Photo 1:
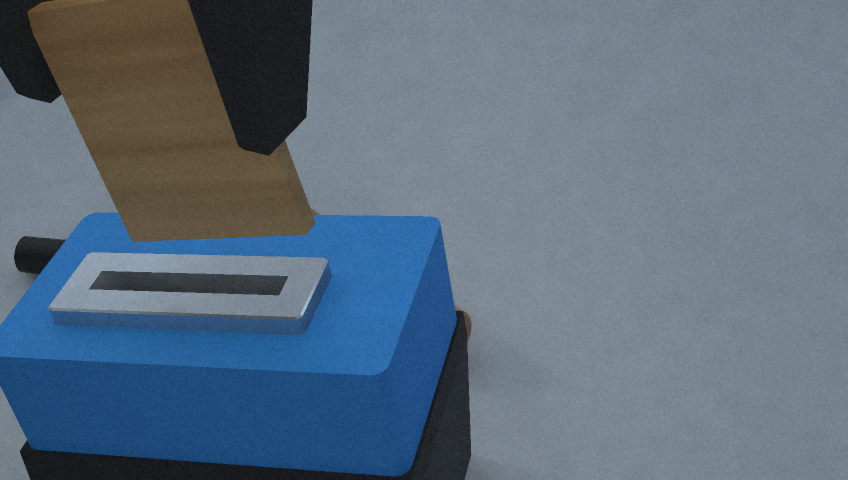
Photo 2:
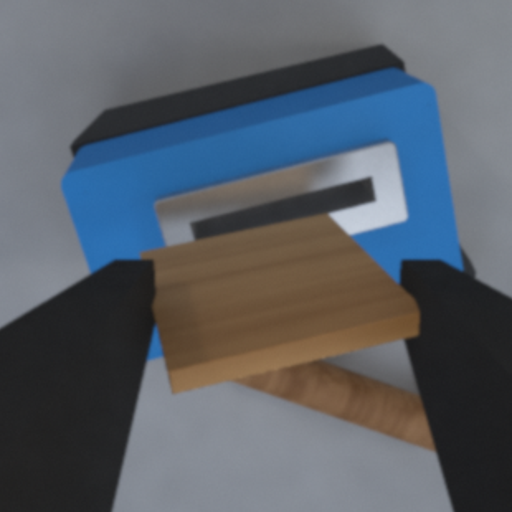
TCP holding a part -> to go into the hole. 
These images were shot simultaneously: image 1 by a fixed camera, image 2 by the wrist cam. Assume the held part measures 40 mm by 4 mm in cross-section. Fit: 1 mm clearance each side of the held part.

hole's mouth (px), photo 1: (187, 282)
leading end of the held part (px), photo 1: (221, 233)
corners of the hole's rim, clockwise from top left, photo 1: (101, 270), (288, 276), (279, 295), (88, 289)
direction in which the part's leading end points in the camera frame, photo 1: [0.26, 0.82, 0.51]
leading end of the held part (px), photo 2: (236, 240)
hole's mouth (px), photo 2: (283, 211)
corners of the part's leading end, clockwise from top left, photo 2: (139, 251), (327, 212), (328, 230), (143, 269)
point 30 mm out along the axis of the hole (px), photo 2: (302, 259)
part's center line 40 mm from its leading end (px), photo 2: (285, 324)
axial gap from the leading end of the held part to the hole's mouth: 13 mm
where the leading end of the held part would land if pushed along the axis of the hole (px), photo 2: (232, 221)
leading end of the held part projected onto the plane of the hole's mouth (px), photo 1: (238, 287)

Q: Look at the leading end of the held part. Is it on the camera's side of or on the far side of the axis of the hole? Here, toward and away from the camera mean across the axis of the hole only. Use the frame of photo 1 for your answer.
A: camera's side

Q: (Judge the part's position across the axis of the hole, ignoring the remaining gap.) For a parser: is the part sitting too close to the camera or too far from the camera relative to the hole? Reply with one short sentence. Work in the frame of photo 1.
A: It is too close to the camera.

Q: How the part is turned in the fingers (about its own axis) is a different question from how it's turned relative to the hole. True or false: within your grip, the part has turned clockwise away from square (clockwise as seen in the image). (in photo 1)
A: False

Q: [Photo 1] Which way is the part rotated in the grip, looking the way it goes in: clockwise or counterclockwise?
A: counterclockwise

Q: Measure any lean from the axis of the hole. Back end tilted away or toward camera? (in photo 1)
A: away

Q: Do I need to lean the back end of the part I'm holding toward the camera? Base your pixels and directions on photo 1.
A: Yes.

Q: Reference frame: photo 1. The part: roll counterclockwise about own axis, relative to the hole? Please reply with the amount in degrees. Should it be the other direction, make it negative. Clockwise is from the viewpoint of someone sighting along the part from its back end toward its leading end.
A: -6

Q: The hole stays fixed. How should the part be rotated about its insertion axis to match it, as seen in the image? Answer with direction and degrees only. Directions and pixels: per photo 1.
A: counterclockwise 6 degrees

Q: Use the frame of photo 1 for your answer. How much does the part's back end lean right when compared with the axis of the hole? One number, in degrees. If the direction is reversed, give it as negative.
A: -5

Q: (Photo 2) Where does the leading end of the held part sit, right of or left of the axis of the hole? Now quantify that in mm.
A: left, 12 mm
